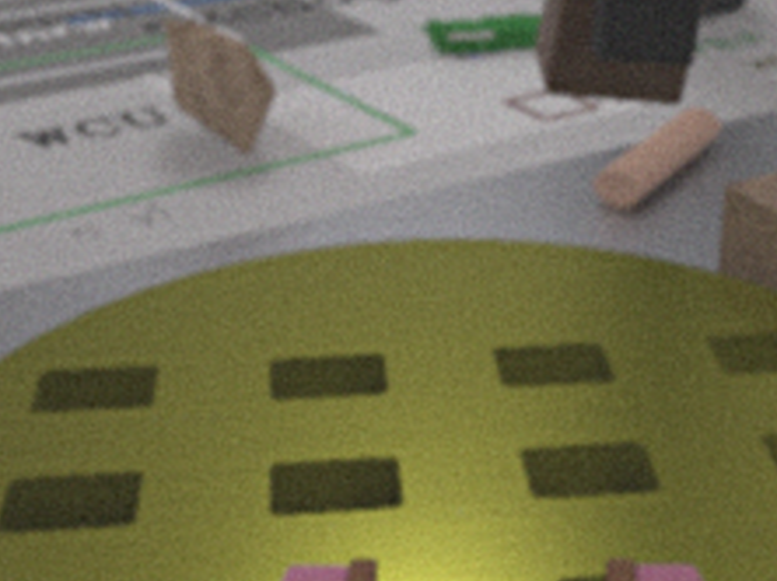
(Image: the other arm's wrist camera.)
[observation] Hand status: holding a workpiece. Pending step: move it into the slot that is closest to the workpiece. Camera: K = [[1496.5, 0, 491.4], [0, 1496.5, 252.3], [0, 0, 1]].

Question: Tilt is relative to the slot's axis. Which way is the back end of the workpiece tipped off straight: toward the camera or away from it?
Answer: The back end is tipped toward the camera.

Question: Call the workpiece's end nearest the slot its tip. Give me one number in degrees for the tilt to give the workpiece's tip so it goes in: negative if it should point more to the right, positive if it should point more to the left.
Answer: -8.1°

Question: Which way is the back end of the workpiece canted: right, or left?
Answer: It's canted right.

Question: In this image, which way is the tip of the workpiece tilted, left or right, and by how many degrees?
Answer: Left, 8.1 degrees
